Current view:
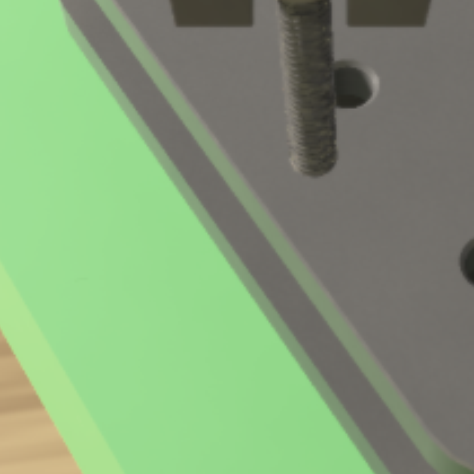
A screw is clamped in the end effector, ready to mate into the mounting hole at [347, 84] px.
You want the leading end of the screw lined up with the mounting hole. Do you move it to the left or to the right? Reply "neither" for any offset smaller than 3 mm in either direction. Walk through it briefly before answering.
Lower end at x=313, y=158, mounting hole at x=347, y=84
Gap along the axis ≈ 18.4 mm
Pushed straight in, it lands at x=314, y=236
Its miss has a component of 32.8 px to the left
Scale that way ≈ 7.31 px/mm
Offset = 32.8 / 7.31 = 4.5 mm
Answer: right
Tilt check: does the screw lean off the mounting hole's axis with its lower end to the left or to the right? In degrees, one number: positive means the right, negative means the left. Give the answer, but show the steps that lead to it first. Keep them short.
Lower end at x=313, y=158
20 mm back along its center line: x=307, y=62
If it were straight, that would be at x=311, y=58
The difference has a component of 4.5 px to the left
At about 8.92 px/mm, that's 4.5 / 8.92 = 0.5 mm
Its tail end leans asin(0.5 / 20) = 1° that way, so its lower end points to the right
Answer: 1
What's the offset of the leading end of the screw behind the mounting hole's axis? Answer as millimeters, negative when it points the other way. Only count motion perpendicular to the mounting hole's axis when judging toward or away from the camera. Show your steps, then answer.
Lower end at x=313, y=158, mounting hole at x=347, y=84
Gap along the axis ≈ 18.4 mm
Pushed straight in, it lands at x=314, y=236
Its miss has a component of 151.3 px toward the viewer
Scale that way ≈ 6.1 px/mm
Offset = 151.3 / 6.1 = 24.8 mm
Answer: -24.8
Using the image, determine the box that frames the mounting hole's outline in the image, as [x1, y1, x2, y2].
[321, 63, 373, 105]
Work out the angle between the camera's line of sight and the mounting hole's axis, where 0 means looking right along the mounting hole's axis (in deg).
36
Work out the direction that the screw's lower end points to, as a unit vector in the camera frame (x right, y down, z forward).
[0.04, 0.60, 0.80]
